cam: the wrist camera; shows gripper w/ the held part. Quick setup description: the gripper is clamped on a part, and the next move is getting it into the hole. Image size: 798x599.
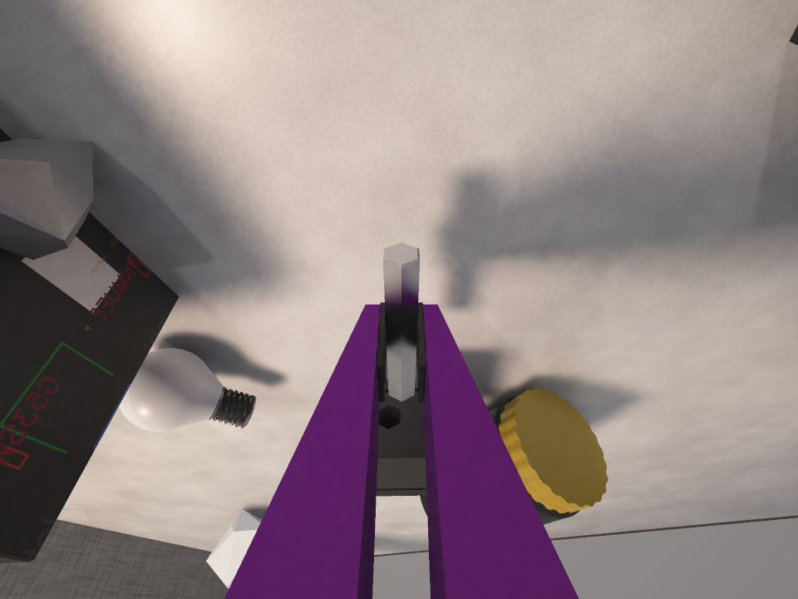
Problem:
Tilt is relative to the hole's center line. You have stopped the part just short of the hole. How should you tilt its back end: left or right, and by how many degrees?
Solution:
Left, 6°

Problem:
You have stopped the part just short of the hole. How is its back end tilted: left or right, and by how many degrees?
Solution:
Right, 6°

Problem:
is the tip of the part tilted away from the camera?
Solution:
no

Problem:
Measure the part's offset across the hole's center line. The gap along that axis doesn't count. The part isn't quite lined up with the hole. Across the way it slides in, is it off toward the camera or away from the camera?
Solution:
toward

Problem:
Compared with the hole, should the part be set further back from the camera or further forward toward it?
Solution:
Further back

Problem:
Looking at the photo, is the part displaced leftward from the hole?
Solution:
No

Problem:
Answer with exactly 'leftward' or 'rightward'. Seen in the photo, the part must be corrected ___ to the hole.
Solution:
leftward

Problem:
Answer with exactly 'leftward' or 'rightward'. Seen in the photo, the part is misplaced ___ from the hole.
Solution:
rightward
